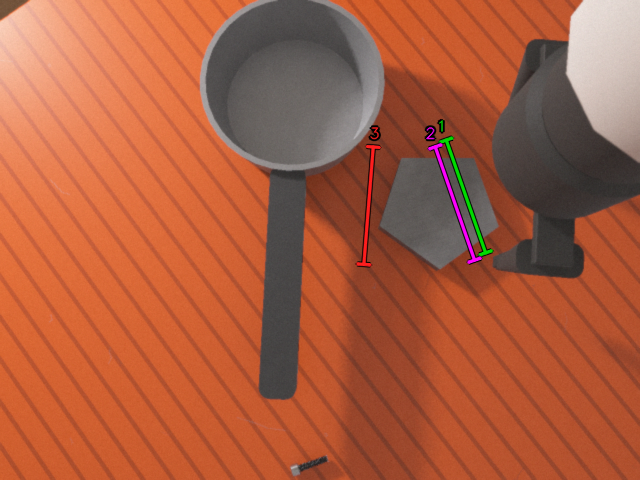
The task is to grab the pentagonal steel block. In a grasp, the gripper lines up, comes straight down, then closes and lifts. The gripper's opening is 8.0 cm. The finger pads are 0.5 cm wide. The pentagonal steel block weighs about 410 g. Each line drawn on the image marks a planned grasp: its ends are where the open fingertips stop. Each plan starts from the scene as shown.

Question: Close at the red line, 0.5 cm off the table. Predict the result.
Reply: A finger hits the pan on the way in.

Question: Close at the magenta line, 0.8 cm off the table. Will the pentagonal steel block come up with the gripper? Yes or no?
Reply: Yes
